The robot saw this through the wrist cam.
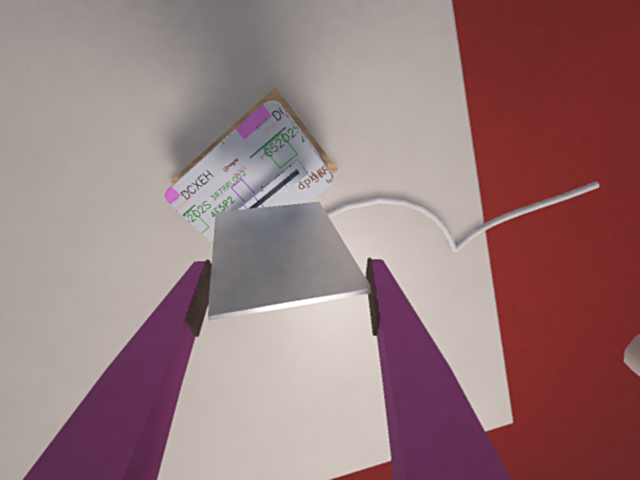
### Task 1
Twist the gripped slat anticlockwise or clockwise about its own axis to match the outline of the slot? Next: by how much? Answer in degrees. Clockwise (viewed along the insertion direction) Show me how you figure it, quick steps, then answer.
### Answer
Across its leading end, its midline runs from (216, 213) to (318, 203)
Matched to the slot, that would run from (231, 239) to (308, 175)
So it's rolled about 37° clockwise
Final answer: anticlockwise, 37 deg
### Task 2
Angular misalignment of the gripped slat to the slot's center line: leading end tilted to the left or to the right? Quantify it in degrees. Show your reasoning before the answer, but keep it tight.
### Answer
Leading end at (269, 208)
50 mm back along its center line: (280, 251)
If it were straight, that would be at (262, 242)
The difference has a component of 19.6 px to the right
At about 2.12 px/mm, that's 19.6 / 2.12 = 9.2 mm
Its rear end leans asin(9.2 / 50) = 11° that way, so its leading end points to the left
Final answer: left, 11 deg
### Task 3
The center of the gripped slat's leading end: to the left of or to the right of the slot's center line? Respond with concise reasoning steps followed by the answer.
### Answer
Leading end at (269, 208), slot at (261, 200)
Gap along the axis ≈ 21.5 mm
Pushed straight in, it lands at (271, 198)
Its miss has a component of 8.8 px to the right
Scale that way ≈ 1.51 px/mm
Offset = 8.8 / 1.51 = 5.8 mm
Final answer: right
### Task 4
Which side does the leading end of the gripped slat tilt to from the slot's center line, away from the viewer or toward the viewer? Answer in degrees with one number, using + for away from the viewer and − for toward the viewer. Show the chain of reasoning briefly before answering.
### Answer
Leading end at (269, 208)
50 mm back along its center line: (280, 251)
If it were straight, that would be at (262, 242)
The difference has a component of 5.4 px away from the viewer
At about 1.9 px/mm, that's 5.4 / 1.9 = 2.8 mm
Its rear end leans asin(2.8 / 50) = 3° that way, so its leading end points toward the viewer
Final answer: -3
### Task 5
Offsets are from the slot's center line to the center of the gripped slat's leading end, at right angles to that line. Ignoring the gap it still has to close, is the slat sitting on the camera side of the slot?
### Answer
Yes
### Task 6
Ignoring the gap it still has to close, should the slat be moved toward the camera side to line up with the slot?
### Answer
No
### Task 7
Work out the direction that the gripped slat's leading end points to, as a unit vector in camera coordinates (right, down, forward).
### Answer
[-0.24, -0.50, 0.83]
